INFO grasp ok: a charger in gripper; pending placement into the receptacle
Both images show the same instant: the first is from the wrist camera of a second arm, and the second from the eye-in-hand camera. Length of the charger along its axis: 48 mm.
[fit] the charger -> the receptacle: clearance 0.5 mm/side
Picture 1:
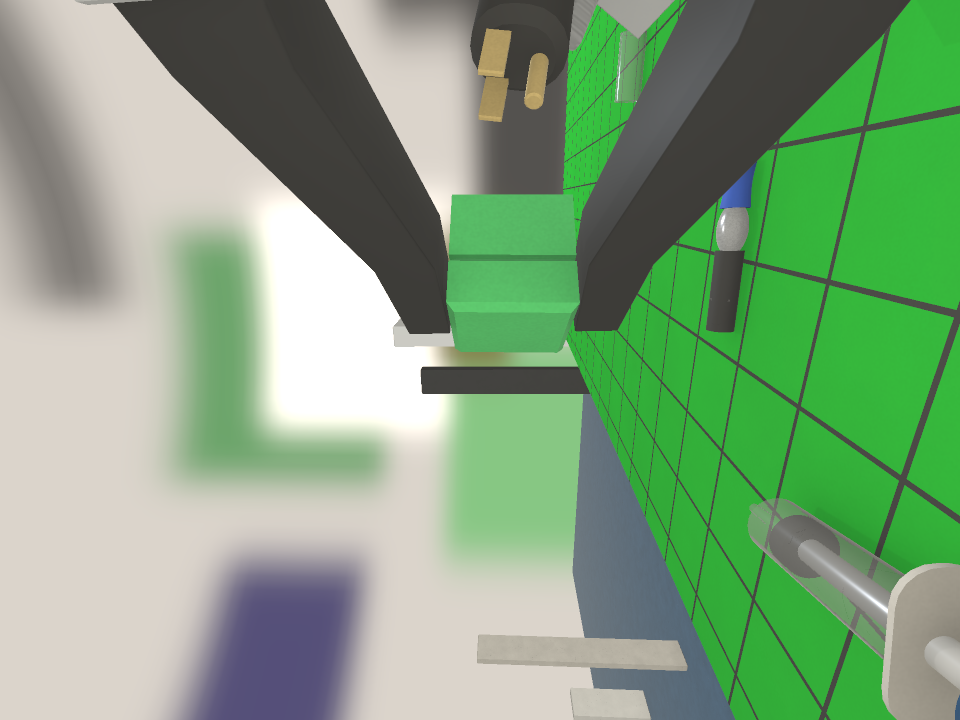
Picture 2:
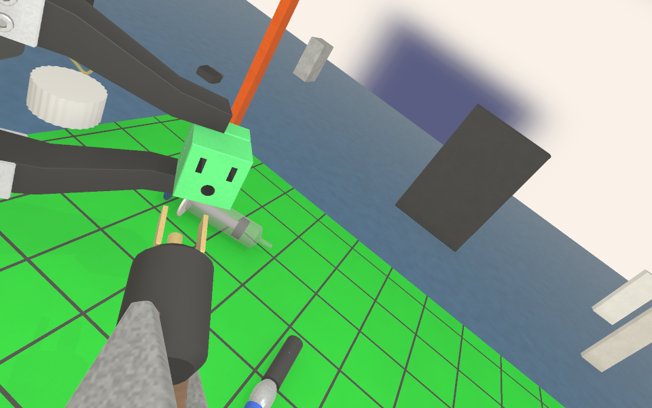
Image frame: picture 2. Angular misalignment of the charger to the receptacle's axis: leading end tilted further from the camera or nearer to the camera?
nearer
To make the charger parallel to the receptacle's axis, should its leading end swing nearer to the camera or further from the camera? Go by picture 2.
further
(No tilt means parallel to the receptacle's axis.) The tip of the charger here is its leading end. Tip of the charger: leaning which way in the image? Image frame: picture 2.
Right
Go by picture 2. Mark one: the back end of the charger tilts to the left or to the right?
left
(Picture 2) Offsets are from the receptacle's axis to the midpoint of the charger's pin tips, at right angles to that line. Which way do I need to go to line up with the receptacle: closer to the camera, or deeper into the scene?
Deeper into the scene.
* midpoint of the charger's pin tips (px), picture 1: (510, 100)
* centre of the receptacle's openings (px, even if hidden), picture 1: (509, 228)
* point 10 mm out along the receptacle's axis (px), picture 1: (509, 195)
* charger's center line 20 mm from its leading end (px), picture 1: (519, 46)
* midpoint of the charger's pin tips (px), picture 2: (180, 225)
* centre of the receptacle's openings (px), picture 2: (212, 179)
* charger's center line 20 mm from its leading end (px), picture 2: (172, 276)
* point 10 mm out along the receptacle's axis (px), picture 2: (212, 195)
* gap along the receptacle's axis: 3.09 cm
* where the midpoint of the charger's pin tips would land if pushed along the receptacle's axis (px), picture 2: (186, 172)
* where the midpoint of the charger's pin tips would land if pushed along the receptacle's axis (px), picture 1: (510, 198)
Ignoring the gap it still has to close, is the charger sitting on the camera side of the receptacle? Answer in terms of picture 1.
Yes
